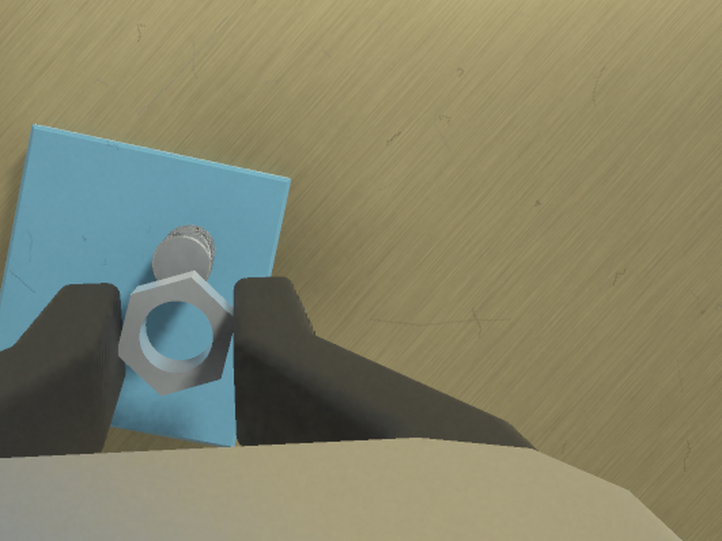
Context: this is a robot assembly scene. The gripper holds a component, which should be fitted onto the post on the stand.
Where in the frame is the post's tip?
(181, 264)

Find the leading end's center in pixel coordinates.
(180, 326)

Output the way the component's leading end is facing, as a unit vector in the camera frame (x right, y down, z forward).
[-0.07, -0.09, 0.99]

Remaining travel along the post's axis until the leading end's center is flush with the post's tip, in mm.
Hard to tell from nearly end-on: probably 0 to 14 mm. A look from the side would help.

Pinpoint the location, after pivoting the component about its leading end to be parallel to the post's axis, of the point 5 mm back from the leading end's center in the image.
(178, 332)

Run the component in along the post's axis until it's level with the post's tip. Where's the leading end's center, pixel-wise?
(183, 318)

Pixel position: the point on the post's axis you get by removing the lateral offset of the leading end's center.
(178, 269)

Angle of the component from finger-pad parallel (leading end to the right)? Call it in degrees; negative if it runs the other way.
+0.2

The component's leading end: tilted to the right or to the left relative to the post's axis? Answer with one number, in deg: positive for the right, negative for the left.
+0.2

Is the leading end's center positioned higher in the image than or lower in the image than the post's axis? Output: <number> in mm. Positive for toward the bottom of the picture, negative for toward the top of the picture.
+9.0

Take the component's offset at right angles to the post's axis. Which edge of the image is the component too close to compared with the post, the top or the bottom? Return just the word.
bottom

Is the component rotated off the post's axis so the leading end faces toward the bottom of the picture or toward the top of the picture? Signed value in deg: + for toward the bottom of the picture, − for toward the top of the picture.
+0.2
